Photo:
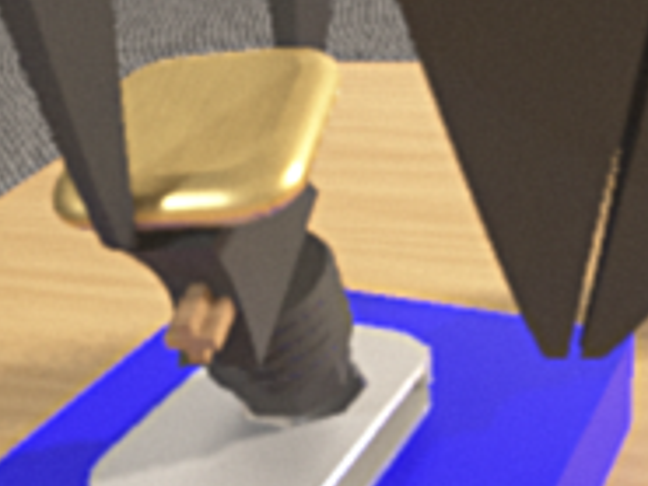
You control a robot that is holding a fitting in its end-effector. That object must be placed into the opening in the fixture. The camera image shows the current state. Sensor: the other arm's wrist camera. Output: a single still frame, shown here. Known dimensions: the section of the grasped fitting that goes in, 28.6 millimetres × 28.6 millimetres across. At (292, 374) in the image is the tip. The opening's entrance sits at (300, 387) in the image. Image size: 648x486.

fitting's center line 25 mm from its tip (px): (264, 298)
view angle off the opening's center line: 57.1°
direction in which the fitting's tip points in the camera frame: [0.17, 0.71, 0.68]
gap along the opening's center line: 5.1 mm
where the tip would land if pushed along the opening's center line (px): (295, 392)
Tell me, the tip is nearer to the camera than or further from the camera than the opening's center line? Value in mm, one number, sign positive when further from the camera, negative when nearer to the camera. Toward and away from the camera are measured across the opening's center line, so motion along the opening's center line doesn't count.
-1.8
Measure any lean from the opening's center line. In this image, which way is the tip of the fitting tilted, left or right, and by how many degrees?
Right, 8.2 degrees
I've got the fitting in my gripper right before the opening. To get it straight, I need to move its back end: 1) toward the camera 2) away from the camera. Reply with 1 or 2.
2
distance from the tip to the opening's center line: 2.3 mm
